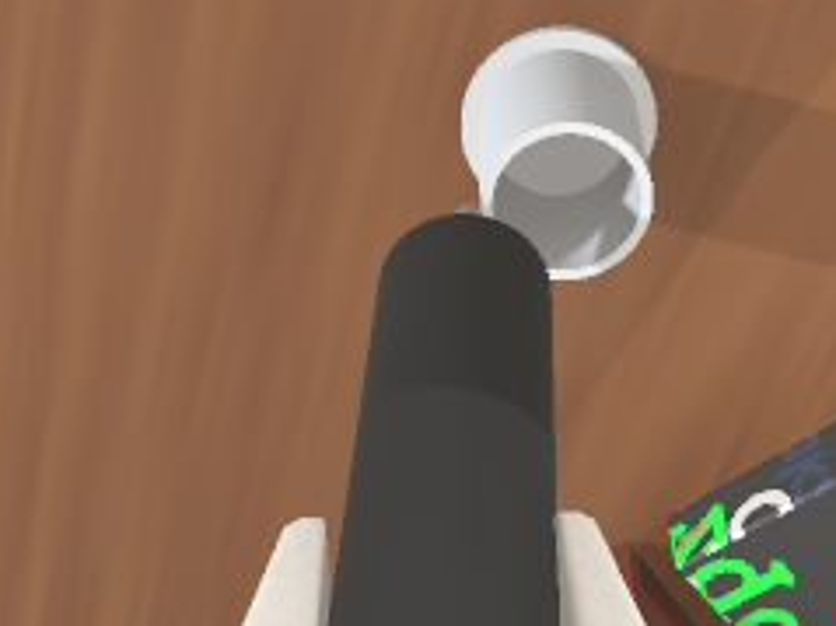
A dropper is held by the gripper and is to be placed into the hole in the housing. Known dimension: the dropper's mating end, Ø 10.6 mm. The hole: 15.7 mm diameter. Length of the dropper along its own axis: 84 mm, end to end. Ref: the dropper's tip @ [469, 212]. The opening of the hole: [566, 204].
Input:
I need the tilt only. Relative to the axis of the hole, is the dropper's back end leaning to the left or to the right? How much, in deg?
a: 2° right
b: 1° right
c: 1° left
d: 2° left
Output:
d
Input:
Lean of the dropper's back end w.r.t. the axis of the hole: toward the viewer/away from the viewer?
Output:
toward
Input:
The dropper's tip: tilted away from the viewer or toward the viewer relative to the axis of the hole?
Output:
away
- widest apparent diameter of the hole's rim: 150 px
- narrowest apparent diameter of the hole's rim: 135 px
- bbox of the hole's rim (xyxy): [492, 133, 640, 270]
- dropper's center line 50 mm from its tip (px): [452, 486]
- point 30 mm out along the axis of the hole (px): [582, 363]
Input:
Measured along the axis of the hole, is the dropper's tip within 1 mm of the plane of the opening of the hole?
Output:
yes
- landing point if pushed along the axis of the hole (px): [469, 211]
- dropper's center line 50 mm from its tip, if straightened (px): [472, 508]
